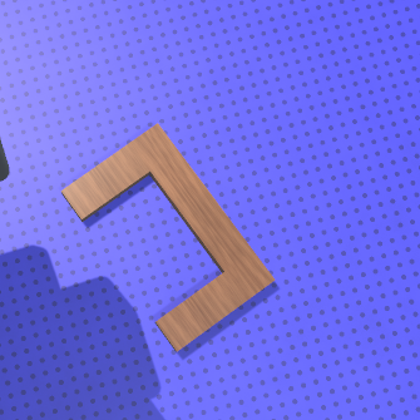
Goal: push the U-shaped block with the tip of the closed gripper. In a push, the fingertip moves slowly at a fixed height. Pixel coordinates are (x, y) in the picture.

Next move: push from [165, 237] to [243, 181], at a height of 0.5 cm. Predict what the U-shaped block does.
It slides along with almost no turn.
